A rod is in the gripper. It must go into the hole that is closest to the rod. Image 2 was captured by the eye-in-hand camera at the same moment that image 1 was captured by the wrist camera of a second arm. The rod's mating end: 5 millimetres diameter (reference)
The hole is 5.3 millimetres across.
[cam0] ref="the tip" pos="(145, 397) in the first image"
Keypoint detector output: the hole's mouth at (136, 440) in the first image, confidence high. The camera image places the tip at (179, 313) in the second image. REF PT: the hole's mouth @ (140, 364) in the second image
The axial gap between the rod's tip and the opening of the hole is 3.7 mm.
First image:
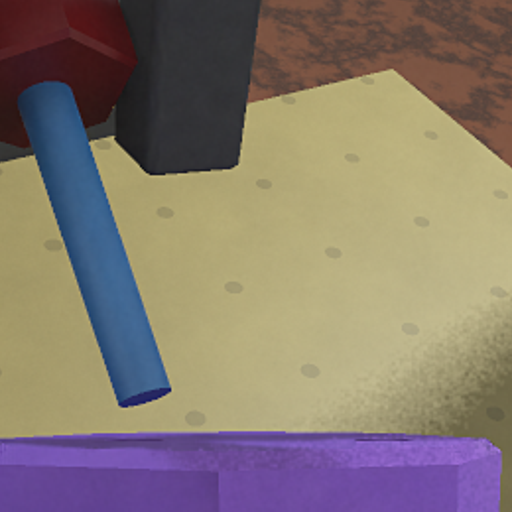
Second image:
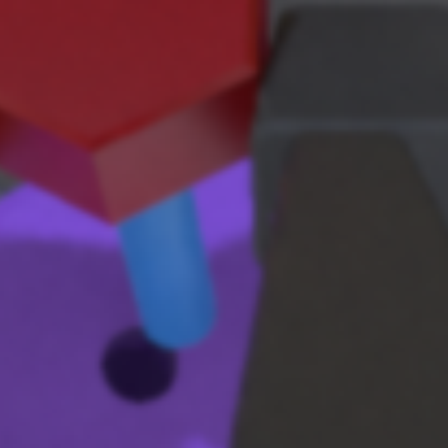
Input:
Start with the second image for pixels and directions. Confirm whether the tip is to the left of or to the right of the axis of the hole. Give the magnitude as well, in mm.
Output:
2.2 mm right
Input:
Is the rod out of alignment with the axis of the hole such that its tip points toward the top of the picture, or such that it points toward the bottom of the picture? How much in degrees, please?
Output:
17 degrees down
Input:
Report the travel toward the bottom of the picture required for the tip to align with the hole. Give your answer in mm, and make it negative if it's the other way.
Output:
2.9
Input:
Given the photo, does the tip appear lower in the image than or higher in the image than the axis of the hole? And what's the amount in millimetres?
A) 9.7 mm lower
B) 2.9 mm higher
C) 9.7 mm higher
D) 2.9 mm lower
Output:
B
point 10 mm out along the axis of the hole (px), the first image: (132, 321)
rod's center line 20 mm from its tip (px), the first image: (74, 186)
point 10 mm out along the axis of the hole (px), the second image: (150, 343)
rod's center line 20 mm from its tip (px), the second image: (143, 162)
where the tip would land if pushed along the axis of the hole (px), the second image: (174, 321)
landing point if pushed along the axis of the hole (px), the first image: (146, 438)
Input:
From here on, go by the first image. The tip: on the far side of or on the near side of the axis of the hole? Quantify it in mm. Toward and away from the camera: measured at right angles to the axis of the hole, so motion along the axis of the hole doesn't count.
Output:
3.6 mm to the far side
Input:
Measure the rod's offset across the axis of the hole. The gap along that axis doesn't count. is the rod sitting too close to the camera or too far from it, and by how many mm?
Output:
too far from the camera, 3.6 mm
